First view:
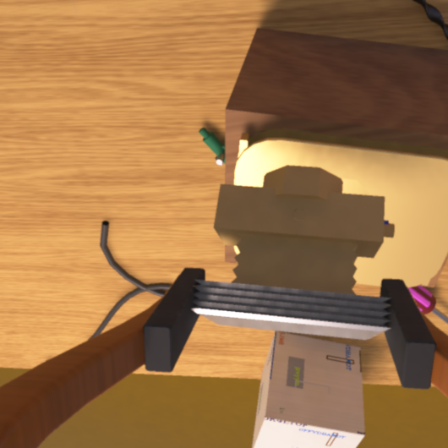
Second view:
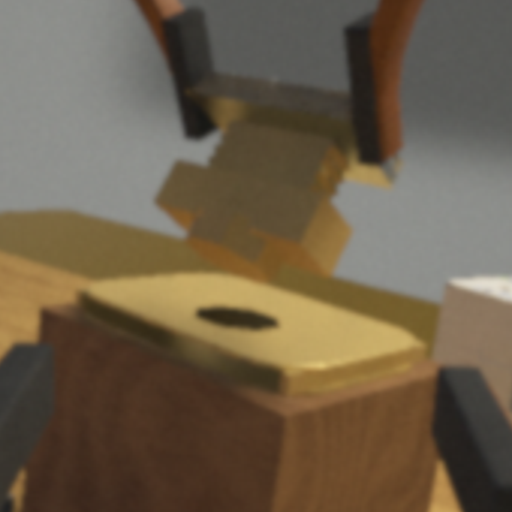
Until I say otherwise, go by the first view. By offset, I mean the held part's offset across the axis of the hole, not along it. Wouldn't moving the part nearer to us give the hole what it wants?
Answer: No

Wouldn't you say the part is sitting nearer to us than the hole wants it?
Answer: Yes

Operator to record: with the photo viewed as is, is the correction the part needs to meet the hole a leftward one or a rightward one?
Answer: Rightward

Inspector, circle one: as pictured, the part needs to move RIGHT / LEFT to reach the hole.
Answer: Right

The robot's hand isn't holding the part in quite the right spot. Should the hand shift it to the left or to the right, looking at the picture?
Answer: It should shift it to the right.

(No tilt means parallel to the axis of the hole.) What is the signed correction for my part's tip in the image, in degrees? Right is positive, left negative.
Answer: -3°

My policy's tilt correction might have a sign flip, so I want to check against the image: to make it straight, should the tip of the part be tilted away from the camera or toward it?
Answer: The tip should be tilted away from the camera.

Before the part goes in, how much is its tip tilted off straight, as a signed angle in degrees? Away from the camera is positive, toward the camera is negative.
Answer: -30°
